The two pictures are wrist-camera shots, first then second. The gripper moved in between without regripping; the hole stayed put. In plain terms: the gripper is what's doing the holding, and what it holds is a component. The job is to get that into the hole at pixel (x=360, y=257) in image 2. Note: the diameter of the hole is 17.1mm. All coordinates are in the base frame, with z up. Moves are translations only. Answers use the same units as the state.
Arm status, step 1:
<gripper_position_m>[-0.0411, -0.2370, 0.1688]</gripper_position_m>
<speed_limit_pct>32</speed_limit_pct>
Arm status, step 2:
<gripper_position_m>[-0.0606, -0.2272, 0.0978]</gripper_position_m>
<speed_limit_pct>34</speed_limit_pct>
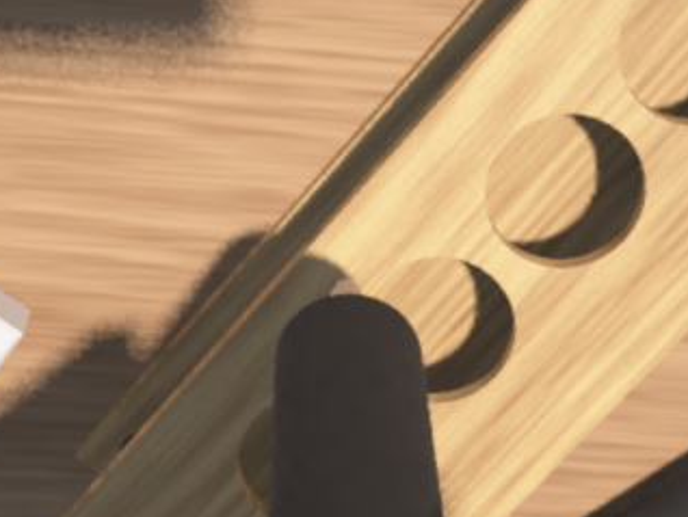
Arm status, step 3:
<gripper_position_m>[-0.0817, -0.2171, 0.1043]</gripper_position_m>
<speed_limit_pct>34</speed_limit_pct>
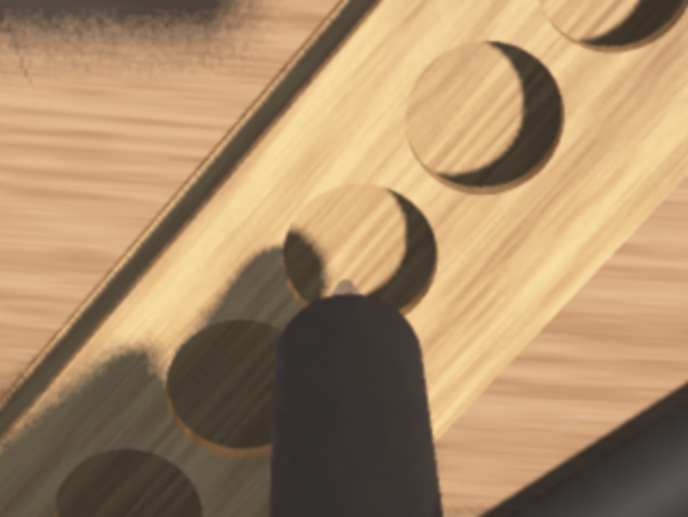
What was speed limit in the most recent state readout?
34%
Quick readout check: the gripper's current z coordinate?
0.1043 m
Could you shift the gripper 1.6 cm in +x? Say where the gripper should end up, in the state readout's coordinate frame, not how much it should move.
[-0.0657, -0.2171, 0.1043]
